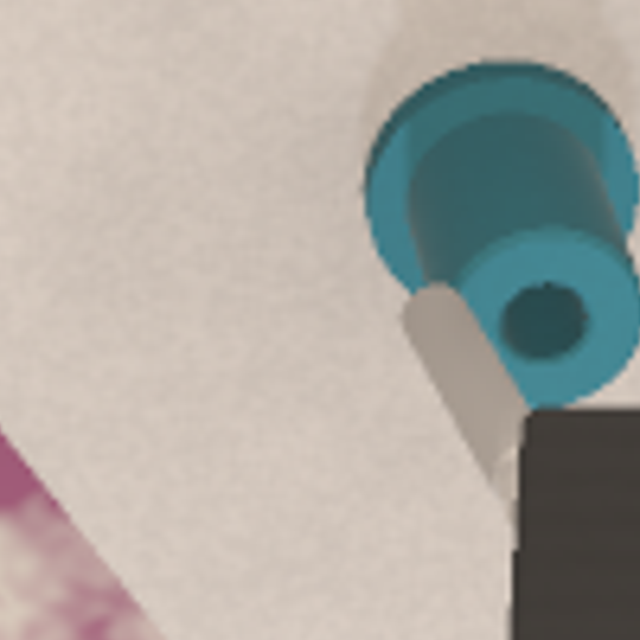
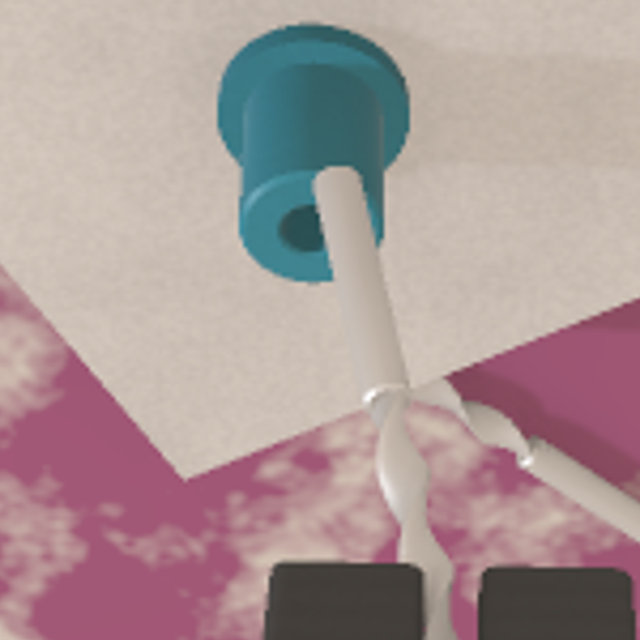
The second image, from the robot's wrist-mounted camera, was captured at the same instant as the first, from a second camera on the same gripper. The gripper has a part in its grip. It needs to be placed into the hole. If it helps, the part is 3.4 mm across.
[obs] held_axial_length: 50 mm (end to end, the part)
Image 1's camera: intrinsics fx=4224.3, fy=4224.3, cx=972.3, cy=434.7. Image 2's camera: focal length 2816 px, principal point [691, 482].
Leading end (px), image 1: [433, 314]
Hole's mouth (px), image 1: [545, 323]
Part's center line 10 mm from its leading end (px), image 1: [474, 385]
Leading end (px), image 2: [336, 180]
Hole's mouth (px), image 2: [311, 231]
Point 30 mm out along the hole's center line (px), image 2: [306, 524]
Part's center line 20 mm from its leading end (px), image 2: [382, 380]
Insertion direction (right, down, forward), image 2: [-0.08, -0.70, 0.71]
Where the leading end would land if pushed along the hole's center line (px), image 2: [336, 168]
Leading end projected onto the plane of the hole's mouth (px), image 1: [429, 301]
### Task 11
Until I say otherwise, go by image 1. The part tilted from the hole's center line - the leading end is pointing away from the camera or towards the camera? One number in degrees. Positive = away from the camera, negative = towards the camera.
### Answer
8
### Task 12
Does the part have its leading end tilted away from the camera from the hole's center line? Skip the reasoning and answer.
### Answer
Yes
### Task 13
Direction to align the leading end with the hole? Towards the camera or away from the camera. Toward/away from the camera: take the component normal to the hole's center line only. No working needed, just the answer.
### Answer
Away
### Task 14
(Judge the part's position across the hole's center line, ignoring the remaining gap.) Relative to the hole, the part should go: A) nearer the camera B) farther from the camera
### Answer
B
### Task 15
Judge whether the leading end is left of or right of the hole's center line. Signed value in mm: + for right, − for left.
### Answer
-5
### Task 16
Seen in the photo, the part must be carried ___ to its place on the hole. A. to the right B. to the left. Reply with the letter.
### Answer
A
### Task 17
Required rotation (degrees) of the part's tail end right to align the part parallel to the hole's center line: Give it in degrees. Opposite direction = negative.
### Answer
-6
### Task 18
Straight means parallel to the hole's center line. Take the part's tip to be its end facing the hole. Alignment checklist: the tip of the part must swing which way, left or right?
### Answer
right
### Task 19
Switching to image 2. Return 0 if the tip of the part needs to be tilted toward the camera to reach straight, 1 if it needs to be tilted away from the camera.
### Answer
1
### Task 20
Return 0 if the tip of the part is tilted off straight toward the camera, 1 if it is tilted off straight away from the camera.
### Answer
0
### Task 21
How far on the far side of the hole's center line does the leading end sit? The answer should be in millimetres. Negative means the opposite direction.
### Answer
-6
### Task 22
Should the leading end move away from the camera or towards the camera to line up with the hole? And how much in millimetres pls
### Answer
6 mm away
